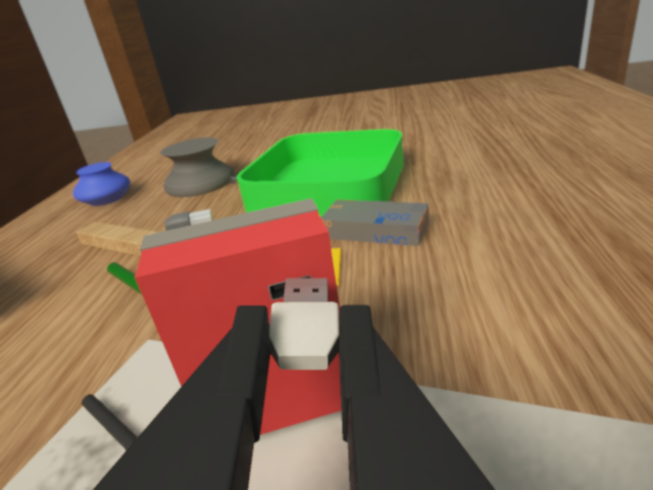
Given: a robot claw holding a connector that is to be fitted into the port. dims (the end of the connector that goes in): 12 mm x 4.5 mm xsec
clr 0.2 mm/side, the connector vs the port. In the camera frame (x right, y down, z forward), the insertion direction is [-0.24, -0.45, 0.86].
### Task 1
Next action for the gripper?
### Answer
Tilt the connector's tail end 14.4° to the right and 3.2° toward the viewer, pivoting on its tip. Roll it 7.4° anticlockwise, as seen from its tail end. Shift the connector 5 mm to the left and 1 mm away from the viewer. Then guide it straight in.

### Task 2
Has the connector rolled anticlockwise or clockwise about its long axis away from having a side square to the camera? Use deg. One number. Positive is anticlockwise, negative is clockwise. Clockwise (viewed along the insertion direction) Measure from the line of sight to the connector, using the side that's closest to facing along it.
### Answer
3.3

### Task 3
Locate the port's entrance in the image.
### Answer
[291, 287]

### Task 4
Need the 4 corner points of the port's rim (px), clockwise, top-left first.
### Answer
[268, 286], [310, 275], [312, 289], [272, 299]

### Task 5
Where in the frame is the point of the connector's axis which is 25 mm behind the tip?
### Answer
[303, 348]

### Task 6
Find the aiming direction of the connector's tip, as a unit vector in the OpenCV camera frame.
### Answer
[-0.01, -0.56, 0.83]

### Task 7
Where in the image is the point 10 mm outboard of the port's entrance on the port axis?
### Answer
[297, 307]

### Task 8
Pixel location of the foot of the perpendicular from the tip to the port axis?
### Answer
[292, 290]

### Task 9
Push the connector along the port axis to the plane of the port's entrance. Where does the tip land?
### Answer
[305, 280]
